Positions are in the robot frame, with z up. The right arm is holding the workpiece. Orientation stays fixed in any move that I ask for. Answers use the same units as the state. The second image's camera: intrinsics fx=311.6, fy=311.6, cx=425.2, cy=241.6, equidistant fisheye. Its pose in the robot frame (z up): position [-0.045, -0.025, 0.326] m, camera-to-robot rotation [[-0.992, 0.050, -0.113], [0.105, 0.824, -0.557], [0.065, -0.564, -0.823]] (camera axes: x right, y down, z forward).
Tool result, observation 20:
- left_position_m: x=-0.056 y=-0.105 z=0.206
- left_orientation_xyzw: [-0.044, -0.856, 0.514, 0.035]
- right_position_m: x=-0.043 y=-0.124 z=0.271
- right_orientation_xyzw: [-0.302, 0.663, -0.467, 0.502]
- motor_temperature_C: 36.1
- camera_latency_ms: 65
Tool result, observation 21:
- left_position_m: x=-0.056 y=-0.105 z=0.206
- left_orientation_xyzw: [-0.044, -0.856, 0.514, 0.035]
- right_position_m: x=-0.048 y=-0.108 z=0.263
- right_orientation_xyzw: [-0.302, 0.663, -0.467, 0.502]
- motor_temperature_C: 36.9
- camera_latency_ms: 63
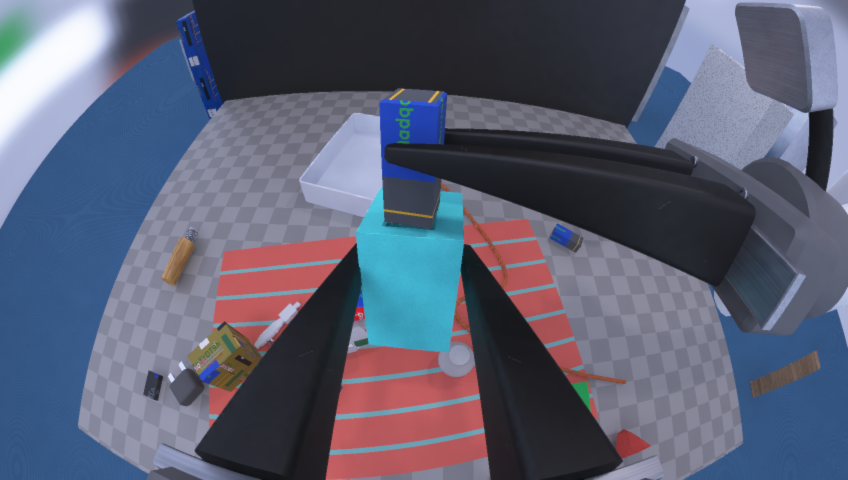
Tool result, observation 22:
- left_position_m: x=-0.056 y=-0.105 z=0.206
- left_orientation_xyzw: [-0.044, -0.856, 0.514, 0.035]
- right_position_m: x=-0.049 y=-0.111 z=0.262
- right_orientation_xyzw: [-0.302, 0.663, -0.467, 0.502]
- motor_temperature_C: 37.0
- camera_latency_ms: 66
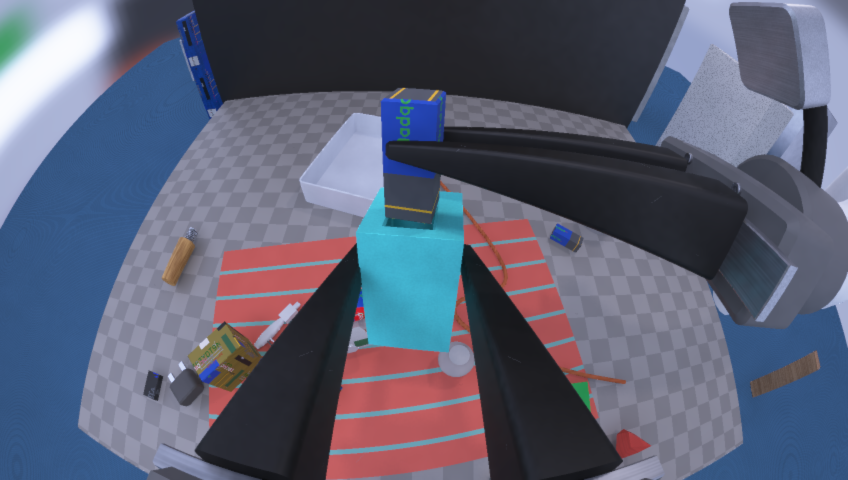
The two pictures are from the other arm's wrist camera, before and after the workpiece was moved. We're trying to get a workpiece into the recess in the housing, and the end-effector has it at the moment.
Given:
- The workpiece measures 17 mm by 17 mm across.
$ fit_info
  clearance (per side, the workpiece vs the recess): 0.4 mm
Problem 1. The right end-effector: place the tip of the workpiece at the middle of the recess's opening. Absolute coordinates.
x=-0.048 y=-0.111 z=0.258

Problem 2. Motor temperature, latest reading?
37.0 C
